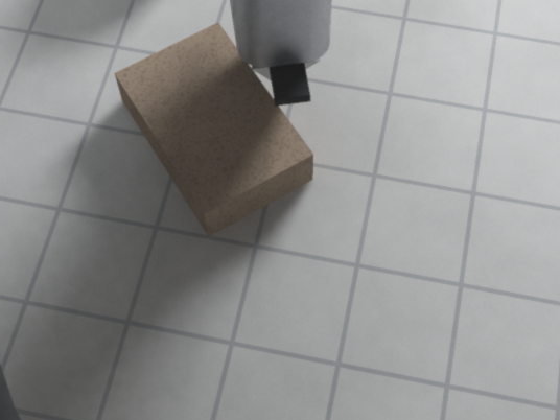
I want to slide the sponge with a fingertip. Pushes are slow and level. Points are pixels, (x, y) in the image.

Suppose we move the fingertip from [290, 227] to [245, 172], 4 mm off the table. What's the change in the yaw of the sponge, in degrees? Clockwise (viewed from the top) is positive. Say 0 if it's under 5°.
0
